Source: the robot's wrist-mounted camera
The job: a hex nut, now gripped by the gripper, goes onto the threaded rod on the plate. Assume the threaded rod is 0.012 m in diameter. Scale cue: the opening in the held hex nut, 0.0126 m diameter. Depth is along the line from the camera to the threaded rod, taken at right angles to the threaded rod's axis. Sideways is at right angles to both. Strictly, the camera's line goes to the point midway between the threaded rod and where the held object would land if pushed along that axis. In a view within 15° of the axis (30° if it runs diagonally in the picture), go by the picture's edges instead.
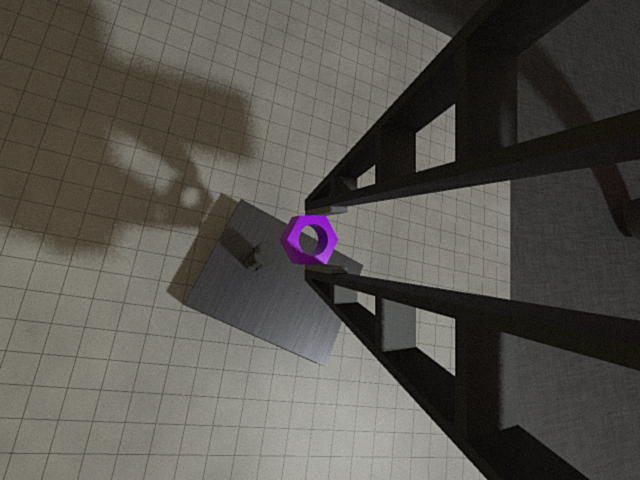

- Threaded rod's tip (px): (265, 253)
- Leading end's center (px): (304, 240)
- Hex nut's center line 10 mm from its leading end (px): (313, 240)
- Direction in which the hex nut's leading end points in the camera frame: [-0.41, 0.00, 0.91]
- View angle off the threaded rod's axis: 16 degrees
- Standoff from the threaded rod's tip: 33 mm
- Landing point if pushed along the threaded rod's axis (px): (282, 252)
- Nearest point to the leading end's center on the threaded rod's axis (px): (284, 241)
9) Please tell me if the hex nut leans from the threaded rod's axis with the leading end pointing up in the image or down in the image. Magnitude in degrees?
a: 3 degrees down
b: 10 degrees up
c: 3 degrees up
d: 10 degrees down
b
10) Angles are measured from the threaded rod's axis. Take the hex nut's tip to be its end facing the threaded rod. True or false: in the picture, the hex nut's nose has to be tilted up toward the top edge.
False
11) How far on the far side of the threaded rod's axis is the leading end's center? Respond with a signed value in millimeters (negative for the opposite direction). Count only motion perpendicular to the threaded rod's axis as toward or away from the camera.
8
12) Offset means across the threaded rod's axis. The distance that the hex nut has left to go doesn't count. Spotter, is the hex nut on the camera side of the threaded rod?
No
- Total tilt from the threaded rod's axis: 11 degrees
